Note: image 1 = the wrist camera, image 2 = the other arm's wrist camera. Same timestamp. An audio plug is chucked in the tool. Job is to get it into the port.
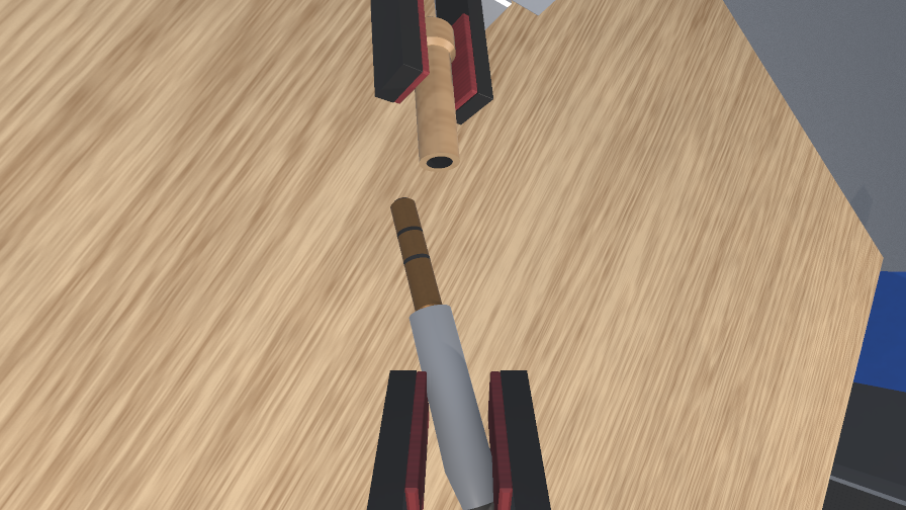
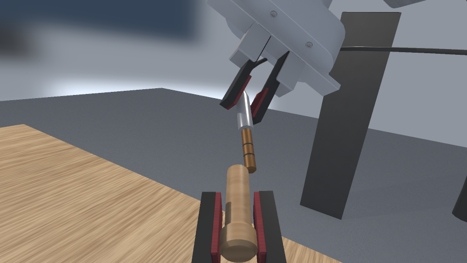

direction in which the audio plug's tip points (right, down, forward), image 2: [0.05, 0.73, -0.69]
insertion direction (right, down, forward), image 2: [-0.01, 0.54, -0.84]
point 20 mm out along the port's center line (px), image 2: (237, 147)
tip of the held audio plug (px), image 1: (402, 202)
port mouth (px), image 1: (439, 162)
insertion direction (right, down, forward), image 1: [-0.08, -0.96, 0.26]
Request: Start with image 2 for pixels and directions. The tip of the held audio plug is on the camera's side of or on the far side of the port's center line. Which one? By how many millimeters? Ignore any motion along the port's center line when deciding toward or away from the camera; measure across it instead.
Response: far side, 8 mm
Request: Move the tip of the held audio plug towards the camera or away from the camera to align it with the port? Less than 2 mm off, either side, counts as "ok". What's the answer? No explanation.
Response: towards
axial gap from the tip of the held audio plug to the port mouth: 9 mm
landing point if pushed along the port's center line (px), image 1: (400, 169)
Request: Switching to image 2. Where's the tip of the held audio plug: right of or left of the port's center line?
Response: right
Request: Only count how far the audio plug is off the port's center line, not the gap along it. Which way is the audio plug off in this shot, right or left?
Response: It's off to the right.
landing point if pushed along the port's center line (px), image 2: (251, 183)
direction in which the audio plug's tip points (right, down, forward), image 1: [-0.26, -0.88, 0.41]
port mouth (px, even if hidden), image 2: (237, 172)
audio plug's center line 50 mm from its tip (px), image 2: (243, 109)
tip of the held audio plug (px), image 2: (250, 171)
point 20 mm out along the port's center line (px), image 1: (445, 237)
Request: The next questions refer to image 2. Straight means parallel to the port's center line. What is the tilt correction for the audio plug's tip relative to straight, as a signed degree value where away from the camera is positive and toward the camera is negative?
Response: -14°
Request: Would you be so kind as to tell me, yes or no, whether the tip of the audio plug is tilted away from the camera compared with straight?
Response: Yes
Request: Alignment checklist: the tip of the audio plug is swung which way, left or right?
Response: right
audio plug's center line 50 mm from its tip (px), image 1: (452, 403)
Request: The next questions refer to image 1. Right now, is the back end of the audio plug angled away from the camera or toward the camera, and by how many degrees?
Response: Toward the camera, 10 degrees
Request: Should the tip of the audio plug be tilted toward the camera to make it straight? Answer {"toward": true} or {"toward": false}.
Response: {"toward": true}
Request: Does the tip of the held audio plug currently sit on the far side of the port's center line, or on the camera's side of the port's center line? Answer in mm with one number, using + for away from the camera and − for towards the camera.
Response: 3
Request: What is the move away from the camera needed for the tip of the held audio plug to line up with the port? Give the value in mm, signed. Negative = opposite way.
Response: -3
